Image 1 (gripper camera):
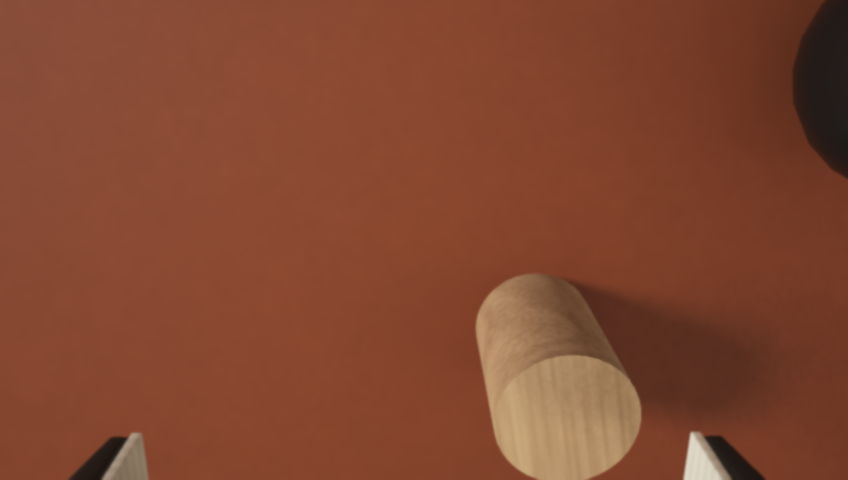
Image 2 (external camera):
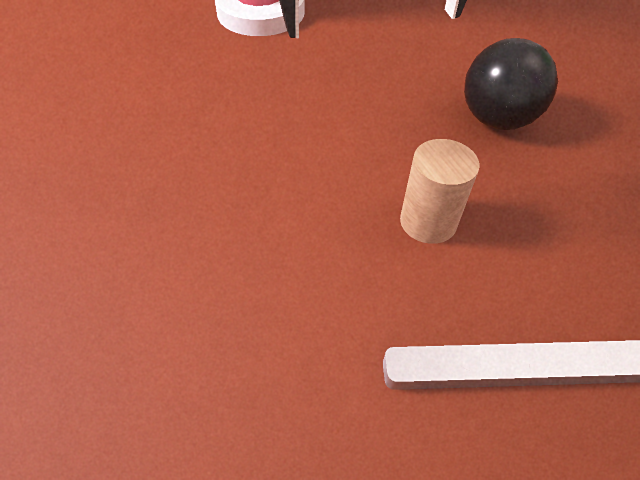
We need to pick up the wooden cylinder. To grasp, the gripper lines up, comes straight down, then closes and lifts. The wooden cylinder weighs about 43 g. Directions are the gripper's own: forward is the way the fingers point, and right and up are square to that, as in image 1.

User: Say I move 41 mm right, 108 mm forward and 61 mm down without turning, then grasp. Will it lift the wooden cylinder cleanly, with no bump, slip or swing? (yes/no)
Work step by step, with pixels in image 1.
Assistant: Open fingertips: [411, 414] and [666, 414]
Their height above the table: 21 mm
Way in: clear.
The fingers overlap it by 37 mm from their tips.
They meet a corner or a slope.
That's too steep for friction to hold.
Answer: no

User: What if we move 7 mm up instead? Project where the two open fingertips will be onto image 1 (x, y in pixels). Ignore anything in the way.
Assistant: [141, 424] and [691, 423]
